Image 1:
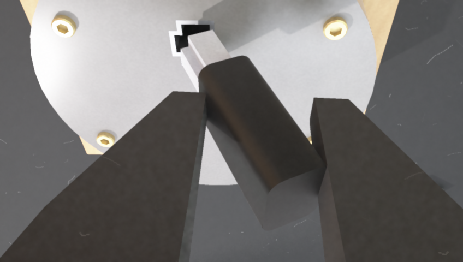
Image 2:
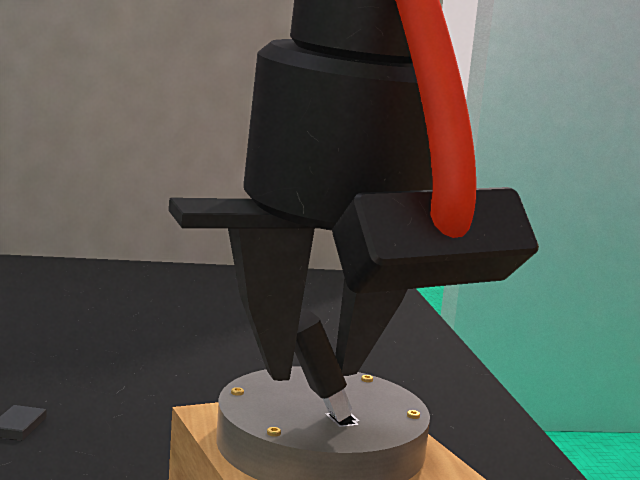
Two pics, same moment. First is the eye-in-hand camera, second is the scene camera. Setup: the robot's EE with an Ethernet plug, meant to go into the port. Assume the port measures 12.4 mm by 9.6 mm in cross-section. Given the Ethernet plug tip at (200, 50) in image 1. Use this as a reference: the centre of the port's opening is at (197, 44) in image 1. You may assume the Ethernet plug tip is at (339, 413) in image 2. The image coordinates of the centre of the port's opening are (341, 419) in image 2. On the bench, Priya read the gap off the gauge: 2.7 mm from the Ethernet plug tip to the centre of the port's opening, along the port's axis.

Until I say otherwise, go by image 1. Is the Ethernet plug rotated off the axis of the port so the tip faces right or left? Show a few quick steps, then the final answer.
Tip at (200, 50)
30 mm back along its center line: (250, 130)
If it were straight, that would be at (187, 137)
The difference has a component of 61.4 px right
At about 4.6 px/mm, that's 61.4 / 4.6 = 13.3 mm
Its rear end leans asin(13.3 / 30) = 26° that way, so its tip points left
Answer: Left
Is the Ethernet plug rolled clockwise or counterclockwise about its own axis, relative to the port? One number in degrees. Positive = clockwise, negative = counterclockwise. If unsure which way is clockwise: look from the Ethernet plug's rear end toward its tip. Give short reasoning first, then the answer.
Across its tip, its midline runs from (184, 54) to (216, 46)
Matched to the port, that would run from (185, 55) to (216, 46)
So it's rolled about 2° clockwise
Answer: +2
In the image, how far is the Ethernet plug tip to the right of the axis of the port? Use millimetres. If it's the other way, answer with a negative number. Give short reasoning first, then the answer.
Tip at (200, 50), port at (197, 44)
Gap along the axis ≈ 2.7 mm
Pushed straight in, it lands at (201, 44)
Its miss has a component of 4.5 px right
Scale that way ≈ 3.79 px/mm
Offset = 4.5 / 3.79 = 1.2 mm
Answer: +1.2
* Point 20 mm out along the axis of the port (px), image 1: (188, 96)
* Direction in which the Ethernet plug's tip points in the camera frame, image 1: [-0.41, -0.70, 0.59]
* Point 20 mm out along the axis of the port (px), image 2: (345, 377)
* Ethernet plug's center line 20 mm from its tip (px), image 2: (324, 377)
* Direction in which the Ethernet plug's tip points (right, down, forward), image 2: [0.34, 0.87, 0.36]
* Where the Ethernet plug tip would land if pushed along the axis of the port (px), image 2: (339, 419)
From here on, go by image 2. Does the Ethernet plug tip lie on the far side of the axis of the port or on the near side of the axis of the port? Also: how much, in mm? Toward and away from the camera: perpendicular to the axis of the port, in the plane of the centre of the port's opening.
Near side, 0.6 mm
